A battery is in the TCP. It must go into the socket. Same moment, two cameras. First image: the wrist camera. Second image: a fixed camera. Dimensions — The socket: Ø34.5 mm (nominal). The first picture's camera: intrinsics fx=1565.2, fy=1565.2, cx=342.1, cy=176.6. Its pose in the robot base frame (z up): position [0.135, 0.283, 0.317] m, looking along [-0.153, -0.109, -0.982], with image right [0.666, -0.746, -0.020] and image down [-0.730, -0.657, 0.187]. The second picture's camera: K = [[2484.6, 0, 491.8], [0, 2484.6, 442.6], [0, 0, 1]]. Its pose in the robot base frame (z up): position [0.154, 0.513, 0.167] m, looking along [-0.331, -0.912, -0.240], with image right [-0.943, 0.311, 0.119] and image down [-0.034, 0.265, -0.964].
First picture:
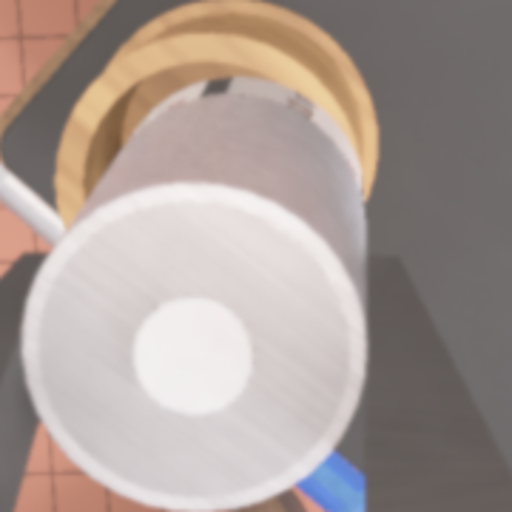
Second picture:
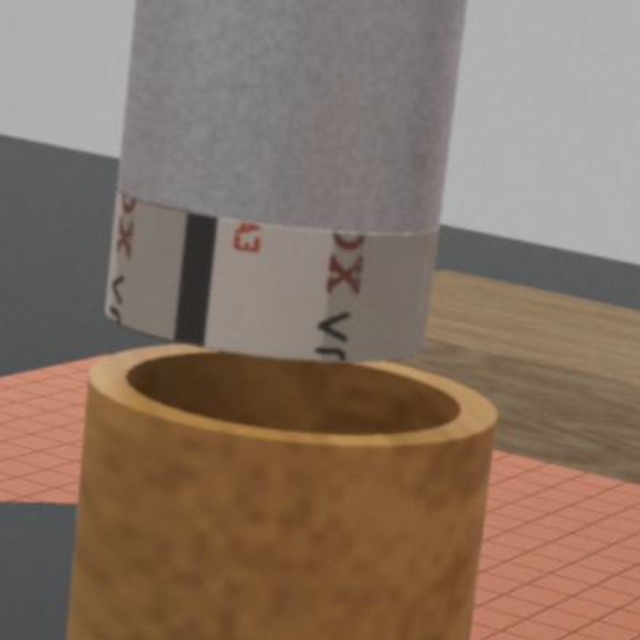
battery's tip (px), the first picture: (240, 198)
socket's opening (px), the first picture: (209, 187)
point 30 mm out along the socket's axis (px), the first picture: (182, 236)
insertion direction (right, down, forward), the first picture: [0.02, -0.19, 0.98]
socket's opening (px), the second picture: (294, 391)
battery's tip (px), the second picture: (265, 330)
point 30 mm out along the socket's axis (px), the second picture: (324, 99)
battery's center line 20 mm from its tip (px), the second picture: (286, 137)
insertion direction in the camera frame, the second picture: [-0.12, 0.96, 0.24]
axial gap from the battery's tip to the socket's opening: 5.3 mm
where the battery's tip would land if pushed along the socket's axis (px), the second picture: (260, 380)
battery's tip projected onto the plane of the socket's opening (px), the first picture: (243, 191)

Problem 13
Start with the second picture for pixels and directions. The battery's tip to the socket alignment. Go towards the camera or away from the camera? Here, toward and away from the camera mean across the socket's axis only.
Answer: towards

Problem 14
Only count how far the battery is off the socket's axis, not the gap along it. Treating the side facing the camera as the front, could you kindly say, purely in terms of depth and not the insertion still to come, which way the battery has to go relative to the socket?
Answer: Toward the front

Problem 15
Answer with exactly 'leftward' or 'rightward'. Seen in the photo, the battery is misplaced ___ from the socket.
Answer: leftward

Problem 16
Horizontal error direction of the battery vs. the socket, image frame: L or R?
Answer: L

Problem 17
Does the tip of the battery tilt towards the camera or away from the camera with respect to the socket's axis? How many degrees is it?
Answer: 2.3 degrees towards

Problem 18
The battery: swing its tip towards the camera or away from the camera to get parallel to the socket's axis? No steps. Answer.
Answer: away
